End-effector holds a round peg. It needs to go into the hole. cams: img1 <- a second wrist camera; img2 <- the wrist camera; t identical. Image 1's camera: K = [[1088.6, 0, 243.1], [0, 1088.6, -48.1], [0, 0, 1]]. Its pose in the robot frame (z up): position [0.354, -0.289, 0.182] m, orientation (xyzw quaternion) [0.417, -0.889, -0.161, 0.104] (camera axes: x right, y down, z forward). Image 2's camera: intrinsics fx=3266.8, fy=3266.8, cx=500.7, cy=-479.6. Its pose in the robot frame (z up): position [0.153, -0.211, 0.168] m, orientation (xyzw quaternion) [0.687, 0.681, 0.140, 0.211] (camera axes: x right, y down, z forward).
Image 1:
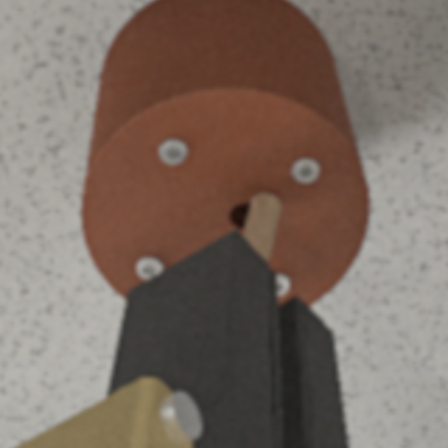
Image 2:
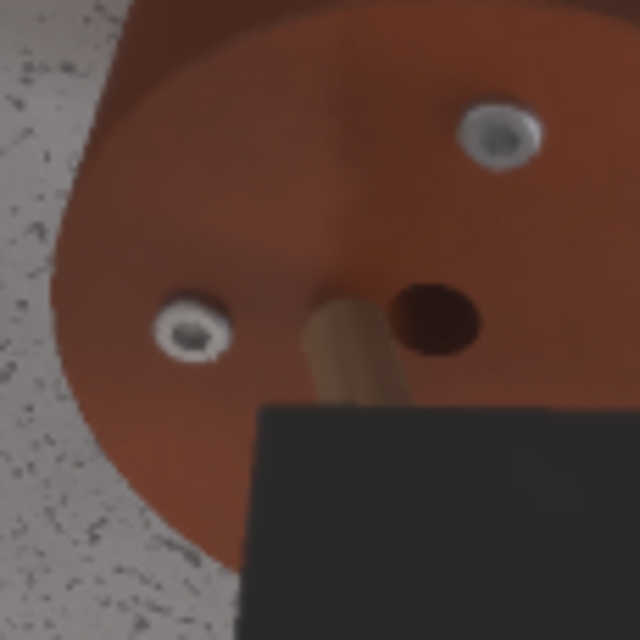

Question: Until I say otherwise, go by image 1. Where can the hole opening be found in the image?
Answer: (244, 216)

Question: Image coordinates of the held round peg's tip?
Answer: (267, 202)

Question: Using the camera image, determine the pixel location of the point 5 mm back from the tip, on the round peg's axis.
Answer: (260, 227)

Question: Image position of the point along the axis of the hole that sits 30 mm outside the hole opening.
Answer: (256, 353)

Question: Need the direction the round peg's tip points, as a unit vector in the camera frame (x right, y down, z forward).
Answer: [0.21, -0.57, 0.79]

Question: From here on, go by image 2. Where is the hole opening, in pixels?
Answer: (433, 320)

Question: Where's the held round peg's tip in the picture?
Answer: (344, 328)

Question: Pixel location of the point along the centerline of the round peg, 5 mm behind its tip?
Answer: (365, 393)

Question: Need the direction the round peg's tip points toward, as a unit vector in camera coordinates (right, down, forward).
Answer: [-0.26, -0.44, 0.86]

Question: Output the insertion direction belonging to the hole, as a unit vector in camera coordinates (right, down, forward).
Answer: [0.10, -0.48, 0.87]

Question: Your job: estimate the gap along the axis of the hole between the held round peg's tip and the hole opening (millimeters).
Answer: 1 mm

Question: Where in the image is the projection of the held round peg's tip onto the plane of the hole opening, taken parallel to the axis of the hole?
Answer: (346, 317)

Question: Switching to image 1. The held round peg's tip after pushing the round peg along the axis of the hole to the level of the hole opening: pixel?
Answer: (267, 199)

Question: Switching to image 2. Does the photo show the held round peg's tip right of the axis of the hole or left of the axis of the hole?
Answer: left

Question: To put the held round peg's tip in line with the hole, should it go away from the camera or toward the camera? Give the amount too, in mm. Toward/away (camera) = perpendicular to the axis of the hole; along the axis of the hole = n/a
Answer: toward, 1 mm

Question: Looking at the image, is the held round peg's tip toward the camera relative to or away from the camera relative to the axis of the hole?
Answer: away

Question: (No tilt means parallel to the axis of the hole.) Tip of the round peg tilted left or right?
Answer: Left

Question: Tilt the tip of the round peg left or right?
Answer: Right

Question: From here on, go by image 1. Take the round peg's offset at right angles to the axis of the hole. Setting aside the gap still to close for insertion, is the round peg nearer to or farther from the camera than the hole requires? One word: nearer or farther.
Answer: nearer

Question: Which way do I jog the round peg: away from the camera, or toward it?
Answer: away
